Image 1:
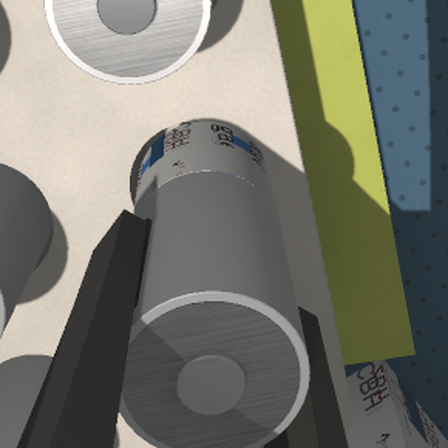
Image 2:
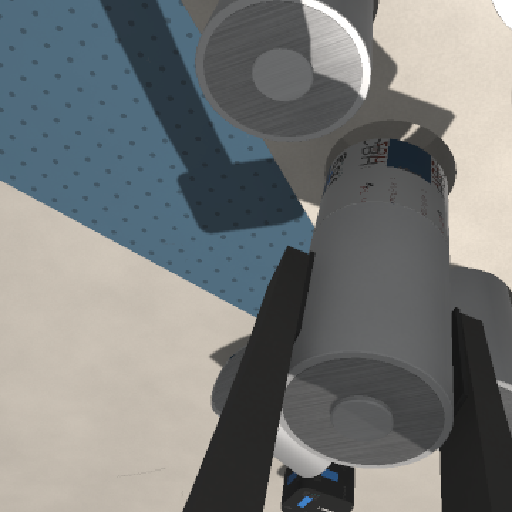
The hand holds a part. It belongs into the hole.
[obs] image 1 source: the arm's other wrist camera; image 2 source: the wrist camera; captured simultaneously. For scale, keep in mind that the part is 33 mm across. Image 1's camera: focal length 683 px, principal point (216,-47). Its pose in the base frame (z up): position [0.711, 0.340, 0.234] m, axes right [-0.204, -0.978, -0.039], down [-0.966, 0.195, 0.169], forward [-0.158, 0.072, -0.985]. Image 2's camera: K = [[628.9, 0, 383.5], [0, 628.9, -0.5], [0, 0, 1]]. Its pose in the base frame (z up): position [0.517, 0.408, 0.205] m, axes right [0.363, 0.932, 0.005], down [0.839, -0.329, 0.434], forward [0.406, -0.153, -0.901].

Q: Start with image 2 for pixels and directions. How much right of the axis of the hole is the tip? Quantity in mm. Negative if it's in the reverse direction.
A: -1.0

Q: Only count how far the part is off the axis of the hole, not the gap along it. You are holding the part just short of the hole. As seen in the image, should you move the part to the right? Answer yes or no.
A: Yes

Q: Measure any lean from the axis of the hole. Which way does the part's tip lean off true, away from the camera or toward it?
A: Away

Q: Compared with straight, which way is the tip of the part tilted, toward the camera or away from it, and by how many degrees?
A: Away from the camera, 2°

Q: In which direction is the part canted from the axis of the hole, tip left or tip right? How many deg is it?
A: right, 5°

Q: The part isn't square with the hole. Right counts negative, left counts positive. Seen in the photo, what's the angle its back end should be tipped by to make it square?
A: -5°

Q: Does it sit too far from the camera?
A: Yes.

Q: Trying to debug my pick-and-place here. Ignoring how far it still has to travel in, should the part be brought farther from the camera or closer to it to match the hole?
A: Closer

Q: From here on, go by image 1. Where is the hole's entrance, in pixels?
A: (198,186)

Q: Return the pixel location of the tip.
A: (204,181)

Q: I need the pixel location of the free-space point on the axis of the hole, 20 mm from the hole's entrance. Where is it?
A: (193,231)

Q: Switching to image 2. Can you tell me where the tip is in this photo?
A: (386,187)

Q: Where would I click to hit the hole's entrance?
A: (390,174)

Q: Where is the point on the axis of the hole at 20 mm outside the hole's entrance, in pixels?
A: (391,230)

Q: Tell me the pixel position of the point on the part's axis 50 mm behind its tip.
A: (368,358)

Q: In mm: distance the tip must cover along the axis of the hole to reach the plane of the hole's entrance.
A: 2.0 mm

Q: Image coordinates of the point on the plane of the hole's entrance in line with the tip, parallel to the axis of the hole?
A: (386,182)

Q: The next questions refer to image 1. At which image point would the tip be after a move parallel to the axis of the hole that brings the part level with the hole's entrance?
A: (204,177)

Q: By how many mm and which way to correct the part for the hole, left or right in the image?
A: 1.2 mm left
